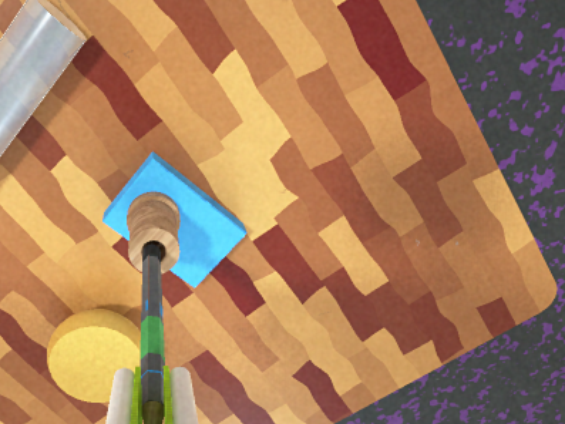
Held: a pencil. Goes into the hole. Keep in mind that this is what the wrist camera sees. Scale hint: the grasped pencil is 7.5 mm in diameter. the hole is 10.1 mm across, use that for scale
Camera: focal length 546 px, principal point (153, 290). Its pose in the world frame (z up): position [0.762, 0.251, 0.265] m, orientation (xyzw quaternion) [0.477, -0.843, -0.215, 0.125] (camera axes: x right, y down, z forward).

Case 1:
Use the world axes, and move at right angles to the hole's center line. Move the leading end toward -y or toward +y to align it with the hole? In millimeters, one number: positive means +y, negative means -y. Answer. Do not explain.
-1
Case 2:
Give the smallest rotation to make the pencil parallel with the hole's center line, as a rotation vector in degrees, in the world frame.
[0, 0, 0]
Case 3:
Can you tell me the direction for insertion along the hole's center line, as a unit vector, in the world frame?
[0.00, 0.00, -1.00]
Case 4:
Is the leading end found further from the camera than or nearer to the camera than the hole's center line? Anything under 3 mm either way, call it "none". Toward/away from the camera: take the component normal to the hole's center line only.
none
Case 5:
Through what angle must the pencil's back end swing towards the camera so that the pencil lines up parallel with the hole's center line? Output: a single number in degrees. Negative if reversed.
-0.1
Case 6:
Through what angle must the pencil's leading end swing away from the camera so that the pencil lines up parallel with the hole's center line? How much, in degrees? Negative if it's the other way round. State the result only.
-0.1
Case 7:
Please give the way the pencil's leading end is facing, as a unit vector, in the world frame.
[0.00, 0.00, -1.00]
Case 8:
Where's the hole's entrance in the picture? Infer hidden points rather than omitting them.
(154, 252)
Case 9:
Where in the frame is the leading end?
(151, 251)
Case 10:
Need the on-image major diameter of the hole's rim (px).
24
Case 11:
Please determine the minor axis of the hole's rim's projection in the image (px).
22
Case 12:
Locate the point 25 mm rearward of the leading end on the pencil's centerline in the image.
(151, 278)
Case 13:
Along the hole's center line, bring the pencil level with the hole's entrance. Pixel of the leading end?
(151, 251)
